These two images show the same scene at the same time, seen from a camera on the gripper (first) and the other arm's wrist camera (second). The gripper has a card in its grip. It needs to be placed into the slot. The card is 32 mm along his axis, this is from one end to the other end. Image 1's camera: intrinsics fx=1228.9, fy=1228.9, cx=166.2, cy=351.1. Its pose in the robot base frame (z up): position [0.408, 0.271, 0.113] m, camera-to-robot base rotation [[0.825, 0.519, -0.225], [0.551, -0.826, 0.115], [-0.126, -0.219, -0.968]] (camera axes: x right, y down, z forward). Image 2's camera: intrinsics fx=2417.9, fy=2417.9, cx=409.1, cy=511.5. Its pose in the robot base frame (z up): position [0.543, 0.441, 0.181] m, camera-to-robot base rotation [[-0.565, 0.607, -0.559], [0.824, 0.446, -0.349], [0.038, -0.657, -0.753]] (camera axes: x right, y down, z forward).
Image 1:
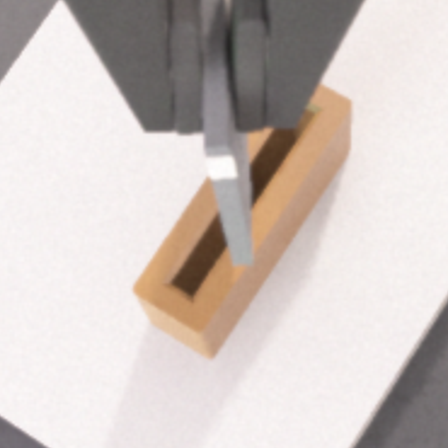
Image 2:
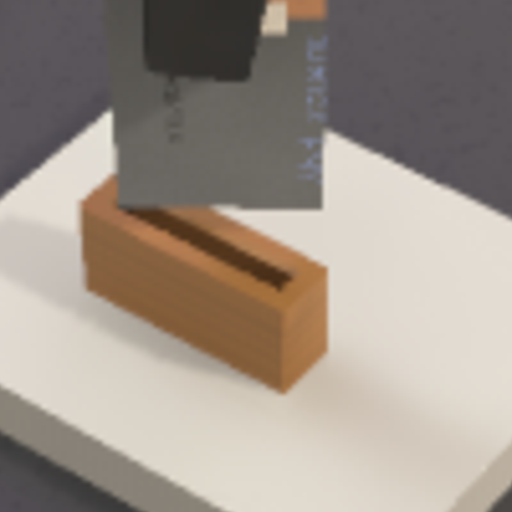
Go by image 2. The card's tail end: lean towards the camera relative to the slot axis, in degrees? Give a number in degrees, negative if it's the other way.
0.0
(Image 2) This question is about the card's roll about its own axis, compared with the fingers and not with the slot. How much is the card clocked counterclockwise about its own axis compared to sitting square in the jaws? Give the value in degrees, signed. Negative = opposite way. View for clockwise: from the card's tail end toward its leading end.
0.2
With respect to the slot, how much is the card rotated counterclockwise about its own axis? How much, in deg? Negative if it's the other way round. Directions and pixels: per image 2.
35.2
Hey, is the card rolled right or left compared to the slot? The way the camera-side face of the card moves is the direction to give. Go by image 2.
Right
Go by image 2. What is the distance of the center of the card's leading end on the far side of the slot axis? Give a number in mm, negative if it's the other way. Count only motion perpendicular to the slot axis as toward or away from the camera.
0
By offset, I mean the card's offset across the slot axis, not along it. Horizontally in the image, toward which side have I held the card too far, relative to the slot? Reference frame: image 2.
The right.
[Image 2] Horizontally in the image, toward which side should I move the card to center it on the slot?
The left.
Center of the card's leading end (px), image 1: (239, 157)
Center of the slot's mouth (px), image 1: (242, 195)
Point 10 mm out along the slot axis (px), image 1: (236, 162)
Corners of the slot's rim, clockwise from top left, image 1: (292, 98), (315, 111), (192, 296), (168, 281)
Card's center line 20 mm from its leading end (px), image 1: (223, 75)
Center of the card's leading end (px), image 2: (221, 203)
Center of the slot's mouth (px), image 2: (202, 236)
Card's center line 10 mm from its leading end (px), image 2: (219, 137)
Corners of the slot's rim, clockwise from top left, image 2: (112, 201), (128, 187), (294, 272), (278, 286)
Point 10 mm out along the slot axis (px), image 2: (199, 172)
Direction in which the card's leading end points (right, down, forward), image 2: [-0.04, 0.66, 0.75]
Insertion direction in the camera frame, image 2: [-0.04, 0.66, 0.75]
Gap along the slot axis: 5 mm
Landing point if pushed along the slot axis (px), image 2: (222, 237)
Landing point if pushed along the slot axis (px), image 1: (242, 175)
